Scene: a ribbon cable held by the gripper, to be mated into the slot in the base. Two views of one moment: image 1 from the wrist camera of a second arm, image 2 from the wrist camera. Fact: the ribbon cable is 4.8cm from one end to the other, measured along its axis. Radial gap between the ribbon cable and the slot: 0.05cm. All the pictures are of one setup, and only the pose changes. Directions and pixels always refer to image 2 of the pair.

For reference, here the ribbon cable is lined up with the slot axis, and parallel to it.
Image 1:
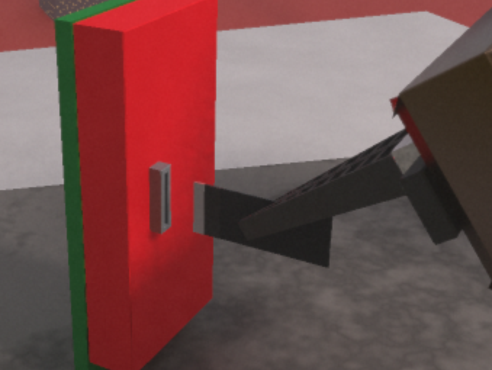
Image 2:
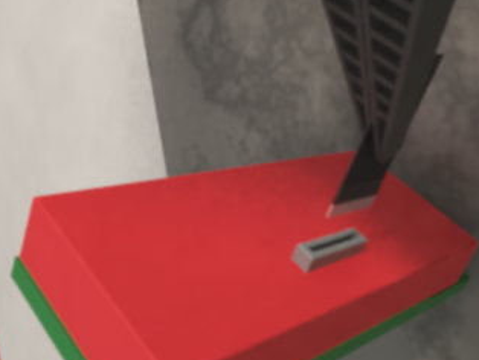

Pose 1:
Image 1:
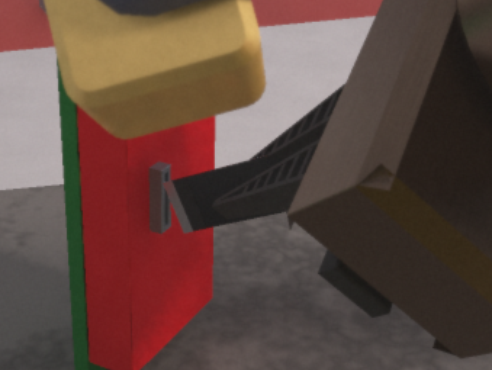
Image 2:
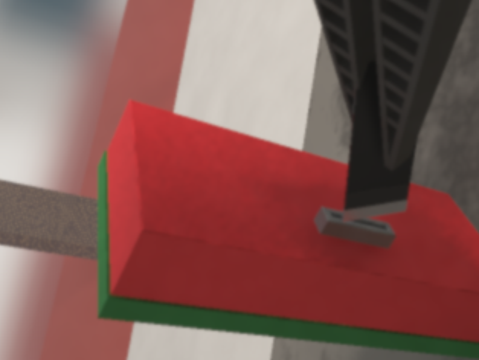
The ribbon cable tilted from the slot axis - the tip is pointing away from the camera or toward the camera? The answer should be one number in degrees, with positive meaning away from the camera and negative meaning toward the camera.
19.4

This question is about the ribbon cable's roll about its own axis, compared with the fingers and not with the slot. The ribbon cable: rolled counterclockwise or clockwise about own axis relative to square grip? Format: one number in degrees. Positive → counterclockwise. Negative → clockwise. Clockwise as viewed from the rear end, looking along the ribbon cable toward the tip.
-25.3

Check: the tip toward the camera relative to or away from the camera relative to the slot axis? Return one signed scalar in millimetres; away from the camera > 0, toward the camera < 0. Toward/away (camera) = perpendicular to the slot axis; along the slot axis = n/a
-3.3
